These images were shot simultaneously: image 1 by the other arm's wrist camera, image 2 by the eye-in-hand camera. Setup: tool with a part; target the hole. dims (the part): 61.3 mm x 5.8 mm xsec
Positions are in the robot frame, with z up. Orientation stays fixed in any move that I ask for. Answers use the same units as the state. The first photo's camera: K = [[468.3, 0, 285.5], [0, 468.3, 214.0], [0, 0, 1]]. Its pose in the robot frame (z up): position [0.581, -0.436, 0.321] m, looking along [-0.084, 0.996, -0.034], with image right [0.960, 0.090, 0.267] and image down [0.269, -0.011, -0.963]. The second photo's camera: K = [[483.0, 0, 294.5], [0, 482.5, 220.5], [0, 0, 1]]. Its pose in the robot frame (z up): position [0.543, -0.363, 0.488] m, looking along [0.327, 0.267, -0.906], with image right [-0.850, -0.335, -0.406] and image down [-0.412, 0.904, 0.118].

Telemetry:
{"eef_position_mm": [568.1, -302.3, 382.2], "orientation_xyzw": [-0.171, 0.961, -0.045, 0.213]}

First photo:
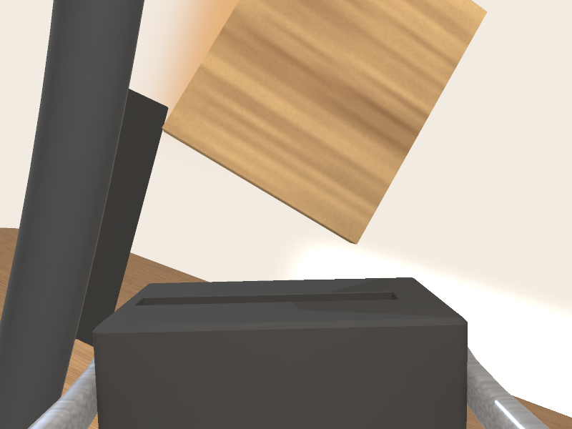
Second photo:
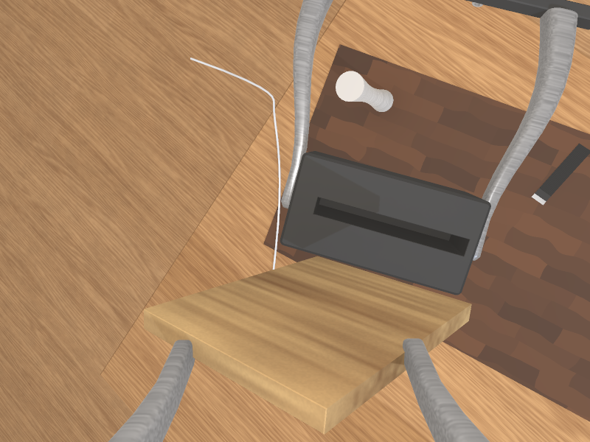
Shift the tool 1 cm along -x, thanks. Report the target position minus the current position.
[-10.0, 0.0, 0.0]
